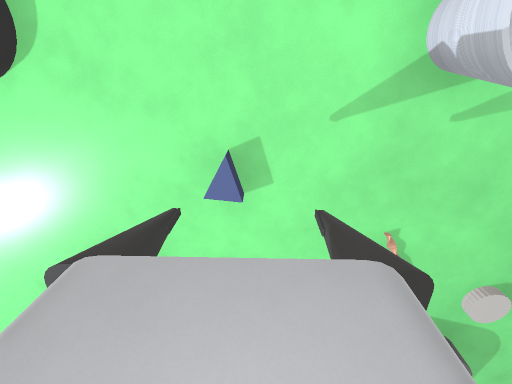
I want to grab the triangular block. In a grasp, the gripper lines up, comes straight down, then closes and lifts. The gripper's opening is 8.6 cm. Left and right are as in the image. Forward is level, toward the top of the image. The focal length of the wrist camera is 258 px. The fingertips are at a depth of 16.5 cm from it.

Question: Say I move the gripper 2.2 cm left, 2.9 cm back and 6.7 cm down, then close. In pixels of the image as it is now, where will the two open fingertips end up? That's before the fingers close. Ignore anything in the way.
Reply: [182, 204] and [274, 205]

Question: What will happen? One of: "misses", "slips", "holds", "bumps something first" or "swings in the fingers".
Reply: misses
